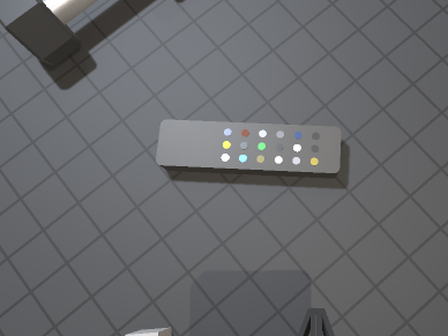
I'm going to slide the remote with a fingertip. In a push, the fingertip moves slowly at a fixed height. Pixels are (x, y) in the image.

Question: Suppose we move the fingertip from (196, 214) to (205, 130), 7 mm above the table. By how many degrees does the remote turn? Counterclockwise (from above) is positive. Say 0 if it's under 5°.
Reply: -24

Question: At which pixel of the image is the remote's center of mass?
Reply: (250, 149)

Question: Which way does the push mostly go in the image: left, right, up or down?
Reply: up
